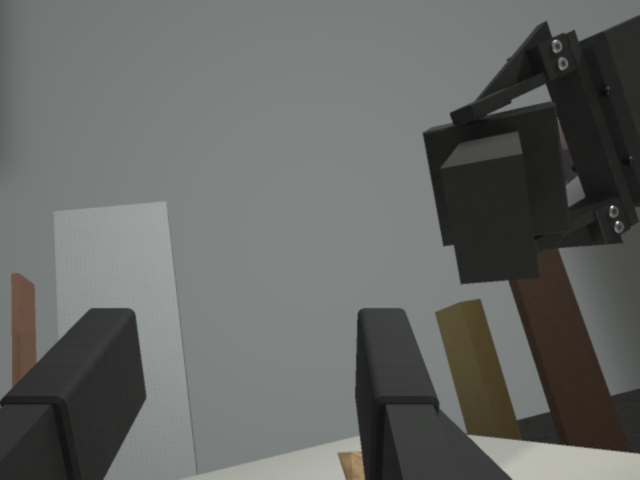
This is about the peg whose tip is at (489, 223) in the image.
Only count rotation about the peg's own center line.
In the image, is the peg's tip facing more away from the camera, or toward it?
Toward
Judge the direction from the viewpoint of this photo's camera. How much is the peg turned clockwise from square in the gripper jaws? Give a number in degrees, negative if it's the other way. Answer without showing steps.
+11.1
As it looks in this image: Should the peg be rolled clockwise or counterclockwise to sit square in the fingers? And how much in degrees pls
Counterclockwise, 11.1°
